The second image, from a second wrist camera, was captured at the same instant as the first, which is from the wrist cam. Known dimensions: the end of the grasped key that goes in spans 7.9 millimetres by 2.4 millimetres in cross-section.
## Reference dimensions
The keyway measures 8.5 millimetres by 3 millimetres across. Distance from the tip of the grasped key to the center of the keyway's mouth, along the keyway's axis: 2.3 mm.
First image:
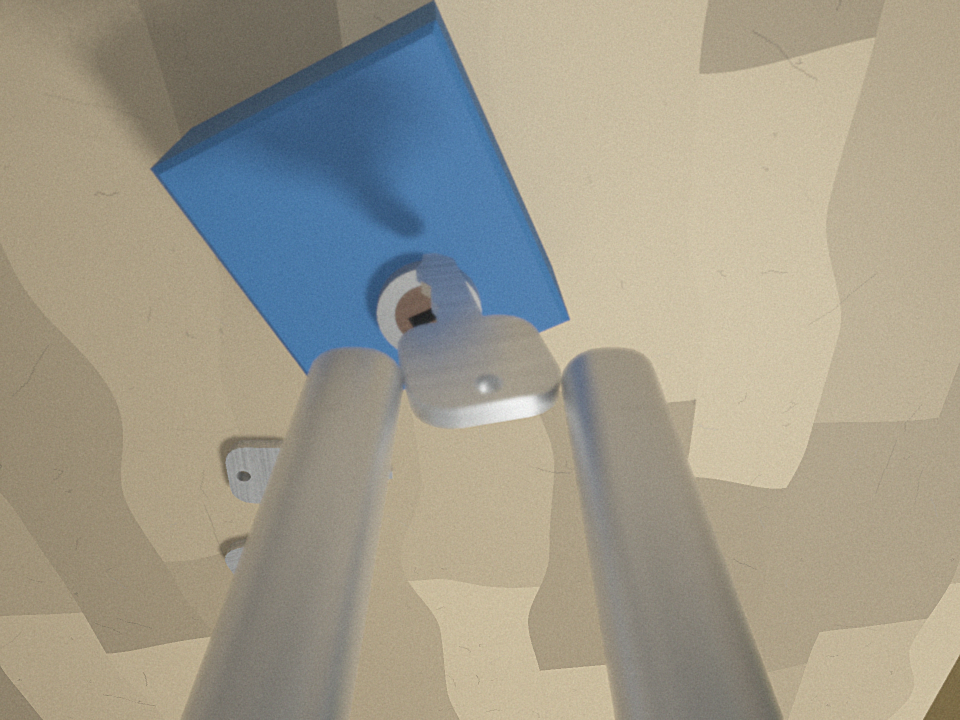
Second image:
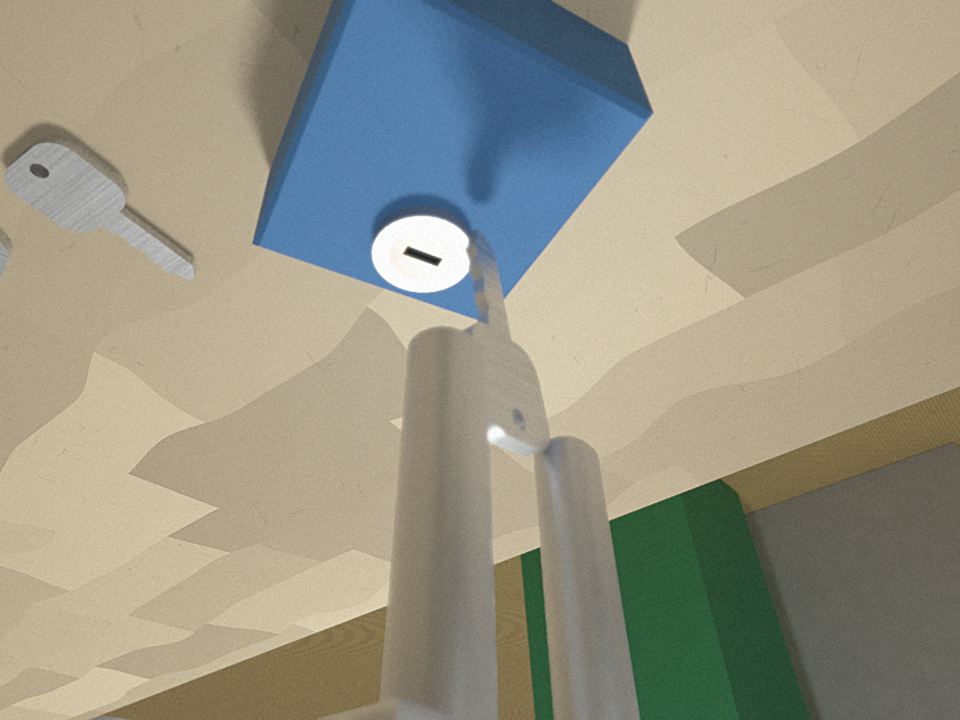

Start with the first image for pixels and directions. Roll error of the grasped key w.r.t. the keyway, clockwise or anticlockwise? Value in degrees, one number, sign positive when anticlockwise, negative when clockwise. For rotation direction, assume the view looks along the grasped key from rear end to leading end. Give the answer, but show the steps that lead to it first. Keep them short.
Across its leading end, its midline runs from x=423, y=260 to x=435, y=258
Matched to the keyway, that would run from x=423, y=262 to x=435, y=256
So it's rolled about 24° clockwise
Answer: -24
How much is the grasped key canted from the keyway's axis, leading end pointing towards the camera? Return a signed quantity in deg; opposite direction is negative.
1
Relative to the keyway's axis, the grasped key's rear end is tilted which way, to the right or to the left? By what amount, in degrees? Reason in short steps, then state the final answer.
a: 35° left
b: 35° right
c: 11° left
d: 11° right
Leading end at x=429, y=259
30 mm back along its center line: x=468, y=347
If it were straight, that would be at x=430, y=347
The difference has a component of 38.0 px to the right
At about 6.66 px/mm, that's 38.0 / 6.66 = 5.7 mm
Its rear end leans asin(5.7 / 30) = 11° that way, so its leading end points to the left
Answer: d
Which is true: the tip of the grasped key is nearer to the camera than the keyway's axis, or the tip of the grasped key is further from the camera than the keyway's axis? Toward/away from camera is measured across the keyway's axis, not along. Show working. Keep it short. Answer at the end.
The first image: leading end at x=429, y=259, keyway at x=429, y=315
The second image: leading end at x=475, y=233, keyway at x=422, y=256
Let g be the gap along the axis, d the offset away from the first image's camera, and s the offset to the right in the first image
s ≈ 0.1 mm
In the first image it looks -10.4 mm out along the axis: 0.5 g + 0.86 d = -10.4
In the second image it looks 10.5 mm across the axis (right is positive): -0.78 d + 0.62 s = 10.5
Solving: g = 2.2 mm, d = -13.4 mm
Answer: Nearer
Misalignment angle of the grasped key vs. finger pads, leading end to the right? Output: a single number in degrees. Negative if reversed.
-15
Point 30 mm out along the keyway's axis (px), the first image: x=430, y=408
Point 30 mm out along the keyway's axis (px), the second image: x=422, y=368
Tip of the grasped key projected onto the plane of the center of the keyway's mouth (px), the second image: x=475, y=226
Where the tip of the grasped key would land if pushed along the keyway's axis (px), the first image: x=429, y=254
